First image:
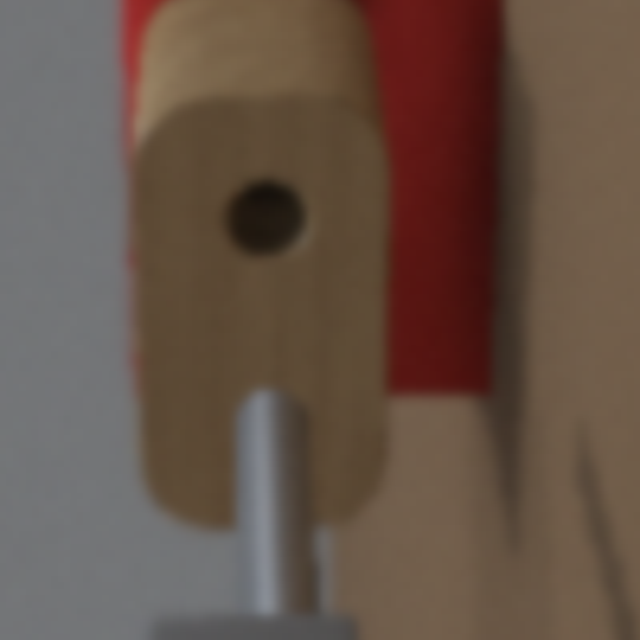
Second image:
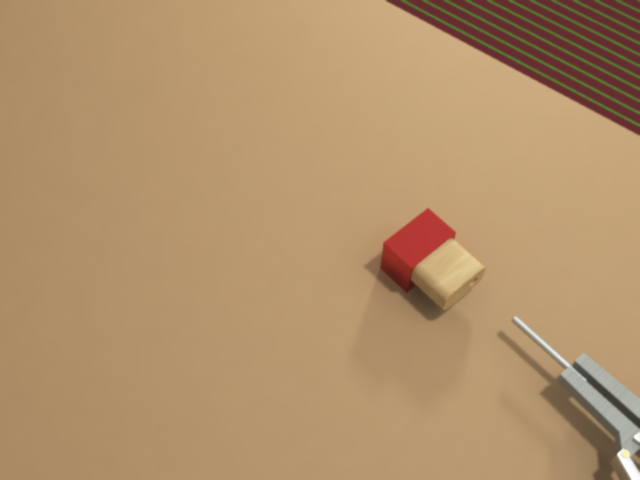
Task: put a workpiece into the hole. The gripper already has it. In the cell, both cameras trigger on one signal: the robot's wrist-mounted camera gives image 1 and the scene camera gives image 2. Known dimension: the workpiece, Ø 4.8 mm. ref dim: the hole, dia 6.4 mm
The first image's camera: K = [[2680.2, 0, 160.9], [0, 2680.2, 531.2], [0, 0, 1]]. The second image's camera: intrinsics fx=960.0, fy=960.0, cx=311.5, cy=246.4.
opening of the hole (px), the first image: (267, 220)
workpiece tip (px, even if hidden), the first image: (272, 419)
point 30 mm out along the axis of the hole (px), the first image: (271, 383)
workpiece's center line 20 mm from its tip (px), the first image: (278, 563)
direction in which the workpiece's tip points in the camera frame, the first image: [0.02, -0.47, 0.88]
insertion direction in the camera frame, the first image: [0.02, -0.47, 0.88]
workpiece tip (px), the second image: (513, 318)
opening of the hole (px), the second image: (473, 281)
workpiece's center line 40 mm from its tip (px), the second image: (562, 361)
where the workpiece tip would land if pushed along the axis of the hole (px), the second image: (473, 282)
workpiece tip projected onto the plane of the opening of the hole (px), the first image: (267, 225)
